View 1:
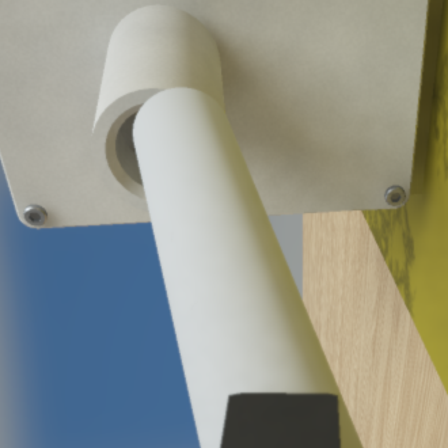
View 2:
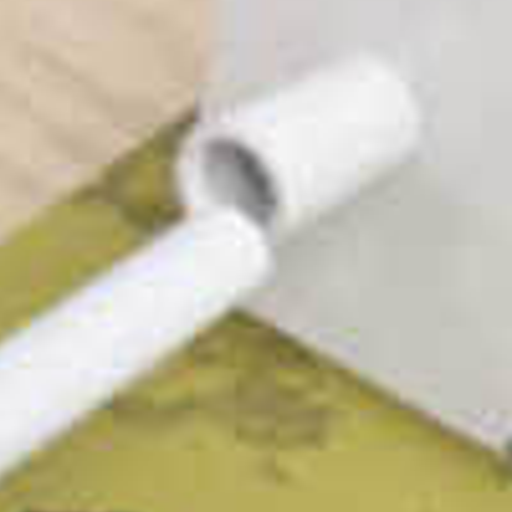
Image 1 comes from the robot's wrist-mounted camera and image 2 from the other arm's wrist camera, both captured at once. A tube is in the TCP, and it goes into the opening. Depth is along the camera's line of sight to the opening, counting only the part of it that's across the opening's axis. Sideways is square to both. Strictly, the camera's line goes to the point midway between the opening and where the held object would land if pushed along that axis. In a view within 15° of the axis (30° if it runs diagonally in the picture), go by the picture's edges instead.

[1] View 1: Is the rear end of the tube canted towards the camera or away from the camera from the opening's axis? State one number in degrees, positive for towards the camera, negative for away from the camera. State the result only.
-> 0
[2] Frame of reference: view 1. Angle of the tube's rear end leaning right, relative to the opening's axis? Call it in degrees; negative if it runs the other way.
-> 8
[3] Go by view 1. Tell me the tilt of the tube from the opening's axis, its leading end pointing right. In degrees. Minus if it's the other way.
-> -8
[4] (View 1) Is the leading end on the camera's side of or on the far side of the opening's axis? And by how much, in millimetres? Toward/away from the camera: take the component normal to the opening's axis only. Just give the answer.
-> 9.6 mm to the camera's side
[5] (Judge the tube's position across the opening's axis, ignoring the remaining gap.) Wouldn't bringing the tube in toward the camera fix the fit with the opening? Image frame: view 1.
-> No
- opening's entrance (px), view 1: (161, 155)
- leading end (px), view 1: (182, 134)
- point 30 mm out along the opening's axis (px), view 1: (158, 227)
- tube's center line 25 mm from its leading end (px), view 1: (202, 197)
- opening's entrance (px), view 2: (230, 189)
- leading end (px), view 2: (231, 246)
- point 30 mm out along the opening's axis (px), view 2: (136, 240)
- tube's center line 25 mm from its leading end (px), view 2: (148, 305)
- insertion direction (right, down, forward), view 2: [0.64, -0.23, 0.73]
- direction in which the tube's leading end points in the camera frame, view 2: [0.67, -0.35, 0.66]
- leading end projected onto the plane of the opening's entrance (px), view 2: (259, 230)
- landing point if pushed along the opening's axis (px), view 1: (182, 114)
